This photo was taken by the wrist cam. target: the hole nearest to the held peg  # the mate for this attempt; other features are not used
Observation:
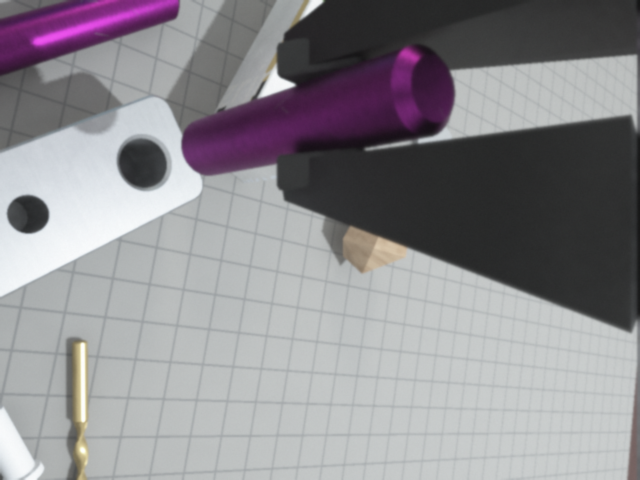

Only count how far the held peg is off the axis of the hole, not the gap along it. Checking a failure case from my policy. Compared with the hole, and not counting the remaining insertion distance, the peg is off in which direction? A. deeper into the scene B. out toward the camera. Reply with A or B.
A
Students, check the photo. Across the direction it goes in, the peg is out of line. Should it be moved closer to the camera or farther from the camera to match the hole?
Closer
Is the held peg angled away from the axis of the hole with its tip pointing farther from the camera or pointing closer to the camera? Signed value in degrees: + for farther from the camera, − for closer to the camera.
0
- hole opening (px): (145, 162)
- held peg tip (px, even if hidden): (203, 148)
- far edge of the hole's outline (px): (167, 156)
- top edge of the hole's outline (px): (137, 138)
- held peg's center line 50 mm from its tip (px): (332, 114)
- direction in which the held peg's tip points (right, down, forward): [-0.62, 0.00, 0.78]
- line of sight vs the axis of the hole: 23 degrees
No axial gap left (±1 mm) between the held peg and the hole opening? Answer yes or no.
no
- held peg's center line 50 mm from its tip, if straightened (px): (332, 114)
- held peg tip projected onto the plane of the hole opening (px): (151, 161)
